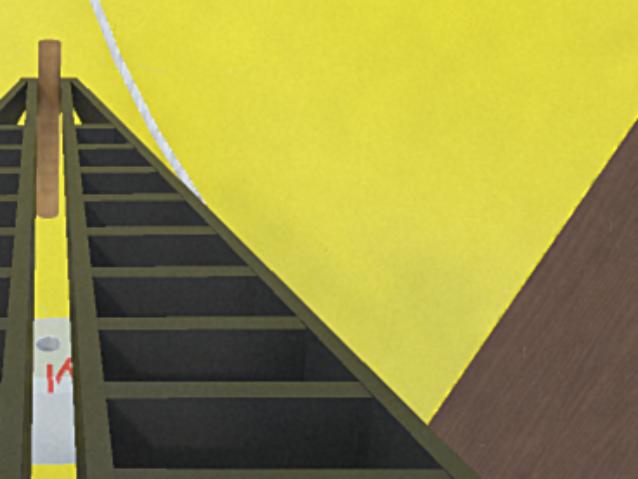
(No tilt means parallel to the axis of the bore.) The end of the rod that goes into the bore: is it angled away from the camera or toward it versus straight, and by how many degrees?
Toward the camera, 3°
